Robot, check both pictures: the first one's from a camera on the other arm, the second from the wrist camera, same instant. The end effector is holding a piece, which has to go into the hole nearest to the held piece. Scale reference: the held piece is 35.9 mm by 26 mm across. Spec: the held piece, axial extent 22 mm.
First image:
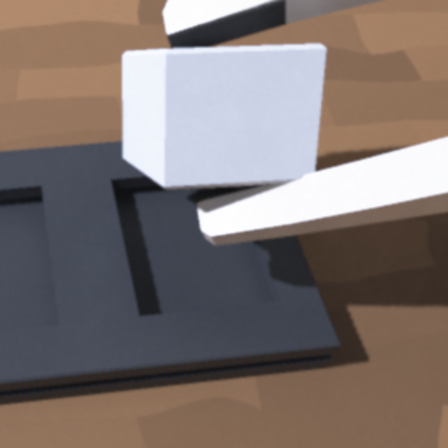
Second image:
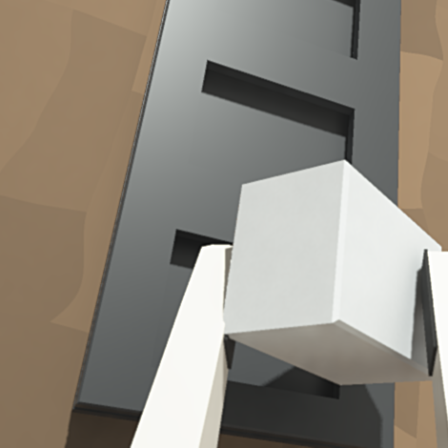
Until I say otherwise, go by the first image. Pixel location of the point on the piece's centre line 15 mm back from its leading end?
(210, 86)
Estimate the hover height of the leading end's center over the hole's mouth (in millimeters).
18.1
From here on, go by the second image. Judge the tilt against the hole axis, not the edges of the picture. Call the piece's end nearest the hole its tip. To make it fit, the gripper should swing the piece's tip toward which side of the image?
Right
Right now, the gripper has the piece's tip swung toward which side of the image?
Left
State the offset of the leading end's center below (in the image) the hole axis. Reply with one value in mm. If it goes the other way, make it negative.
+1.2
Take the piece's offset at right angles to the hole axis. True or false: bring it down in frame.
False
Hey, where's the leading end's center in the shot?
(291, 291)
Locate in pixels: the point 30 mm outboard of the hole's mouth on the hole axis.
(317, 262)
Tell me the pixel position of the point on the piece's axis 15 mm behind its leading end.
(363, 281)
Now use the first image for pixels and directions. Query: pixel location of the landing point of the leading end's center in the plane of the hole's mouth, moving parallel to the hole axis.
(195, 234)
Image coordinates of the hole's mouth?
(190, 236)
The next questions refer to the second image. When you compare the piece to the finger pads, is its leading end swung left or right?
left
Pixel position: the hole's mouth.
(257, 313)
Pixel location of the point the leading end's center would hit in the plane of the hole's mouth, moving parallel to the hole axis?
(258, 319)
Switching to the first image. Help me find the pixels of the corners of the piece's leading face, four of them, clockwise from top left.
(127, 161), (238, 155), (308, 181), (167, 189)
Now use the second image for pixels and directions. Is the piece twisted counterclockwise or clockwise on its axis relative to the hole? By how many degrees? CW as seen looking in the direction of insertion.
1 degree counterclockwise
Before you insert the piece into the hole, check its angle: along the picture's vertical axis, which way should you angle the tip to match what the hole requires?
Down
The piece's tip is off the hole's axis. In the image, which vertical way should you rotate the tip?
Down
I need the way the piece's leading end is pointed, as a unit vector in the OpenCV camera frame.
[-0.84, 0.16, 0.52]
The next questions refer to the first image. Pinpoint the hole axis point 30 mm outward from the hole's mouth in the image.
(211, 120)
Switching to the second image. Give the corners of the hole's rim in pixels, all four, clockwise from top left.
(176, 228), (346, 270), (339, 399), (150, 366)
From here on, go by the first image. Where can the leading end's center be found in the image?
(207, 170)
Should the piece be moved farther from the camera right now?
No
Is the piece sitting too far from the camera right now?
Yes
